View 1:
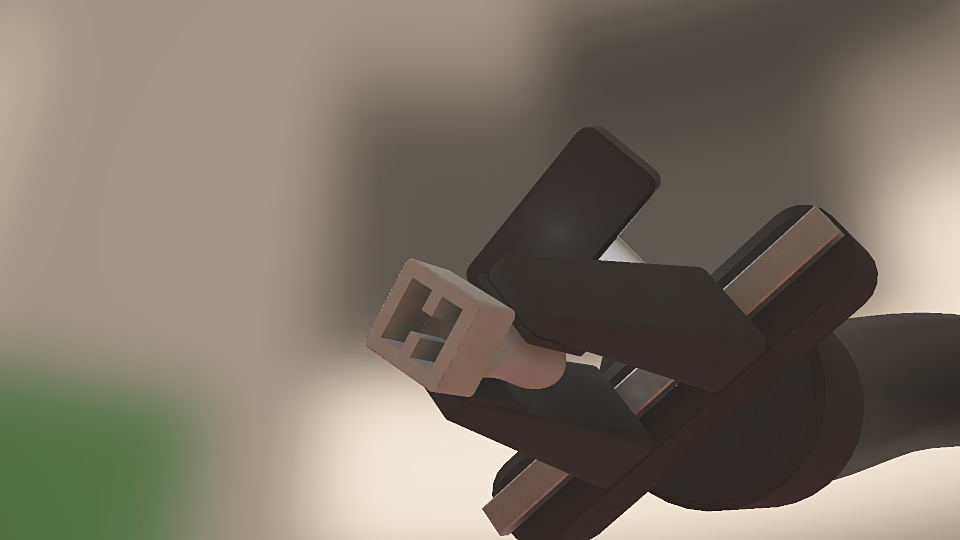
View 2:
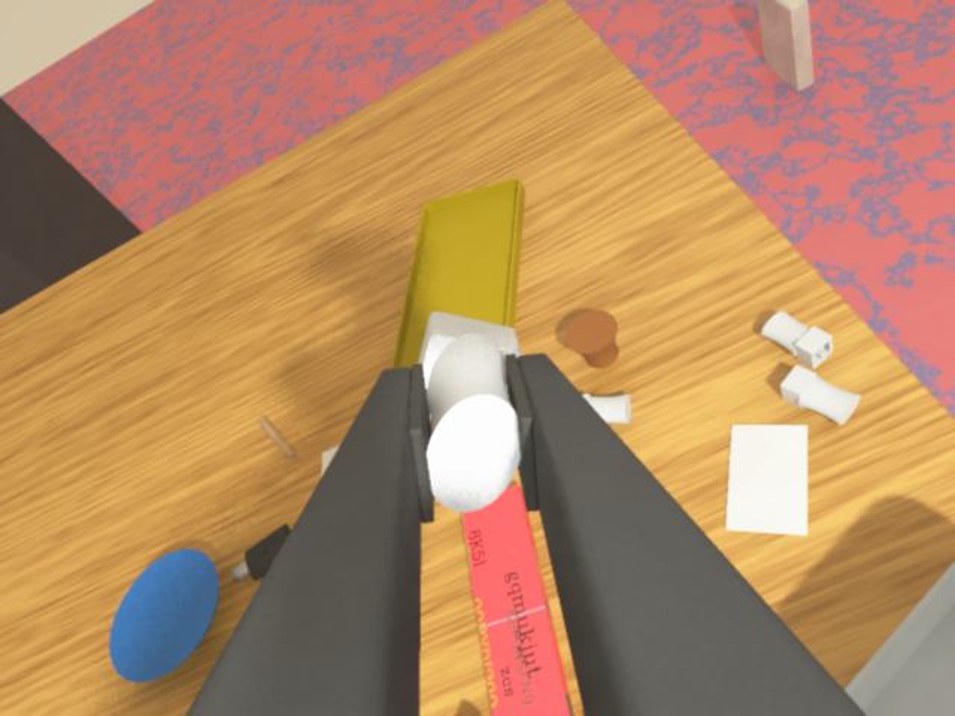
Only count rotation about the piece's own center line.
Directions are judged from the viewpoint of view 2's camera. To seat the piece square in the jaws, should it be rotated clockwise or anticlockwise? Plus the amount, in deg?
19° anticlockwise

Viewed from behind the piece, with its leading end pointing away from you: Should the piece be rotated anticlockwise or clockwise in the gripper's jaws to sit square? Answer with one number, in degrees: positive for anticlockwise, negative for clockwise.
+19

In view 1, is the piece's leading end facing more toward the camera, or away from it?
Toward
